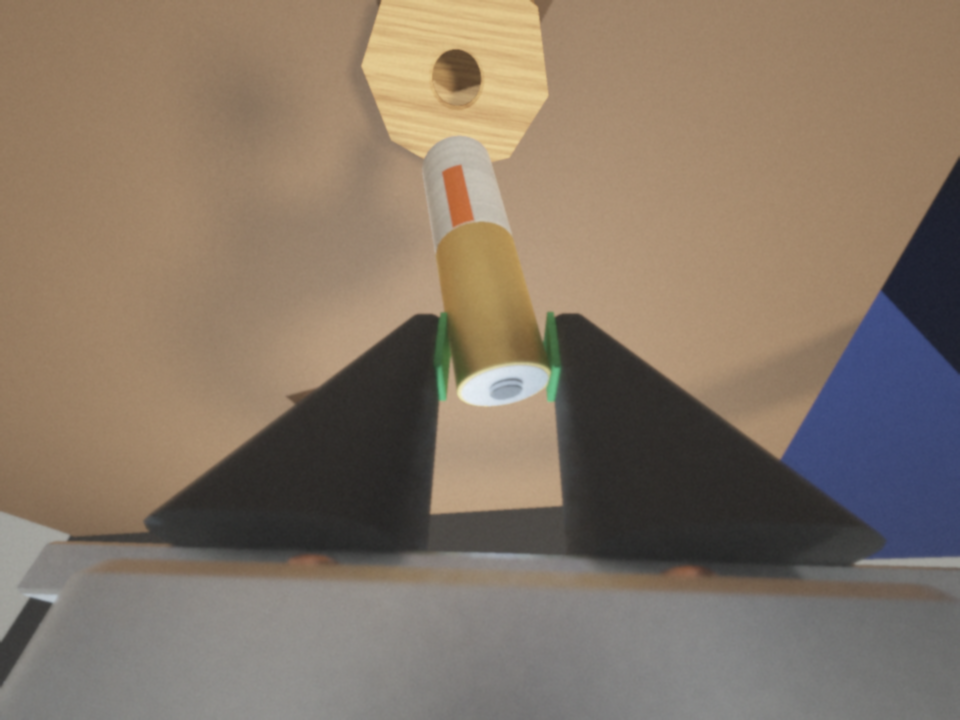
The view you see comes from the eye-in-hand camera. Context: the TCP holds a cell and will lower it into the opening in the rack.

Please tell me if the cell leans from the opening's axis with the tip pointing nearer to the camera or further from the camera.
nearer

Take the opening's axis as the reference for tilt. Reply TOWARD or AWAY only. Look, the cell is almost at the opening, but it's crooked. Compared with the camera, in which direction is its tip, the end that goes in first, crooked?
TOWARD
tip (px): (456, 167)
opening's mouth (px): (456, 79)
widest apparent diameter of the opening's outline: 58 px
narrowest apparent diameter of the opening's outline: 49 px
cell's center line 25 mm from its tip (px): (471, 235)
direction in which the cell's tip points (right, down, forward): [-0.16, -0.86, 0.49]
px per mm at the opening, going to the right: 2.7
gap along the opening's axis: 73.1 mm
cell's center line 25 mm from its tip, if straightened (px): (449, 218)
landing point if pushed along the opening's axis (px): (469, 80)
